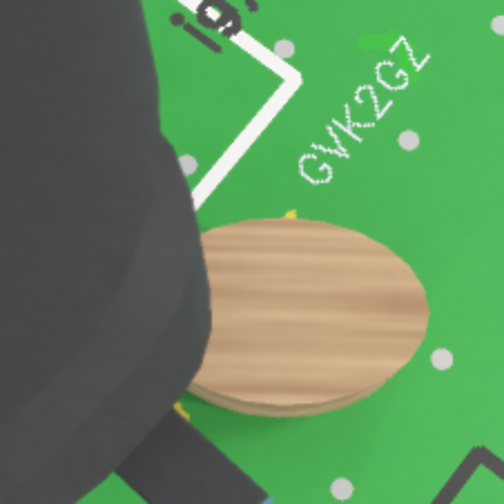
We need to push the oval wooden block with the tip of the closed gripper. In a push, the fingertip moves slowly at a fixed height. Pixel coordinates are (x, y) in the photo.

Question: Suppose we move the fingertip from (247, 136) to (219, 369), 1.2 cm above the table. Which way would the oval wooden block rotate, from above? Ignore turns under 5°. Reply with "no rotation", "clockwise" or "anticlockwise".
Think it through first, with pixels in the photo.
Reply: In the photo, it goes mostly down.
The center of mass is at (281, 322).
The push's line passes left of the center of mass.
Pushing down, left of the center of mass, turns it counterclockwise.
Answer: anticlockwise
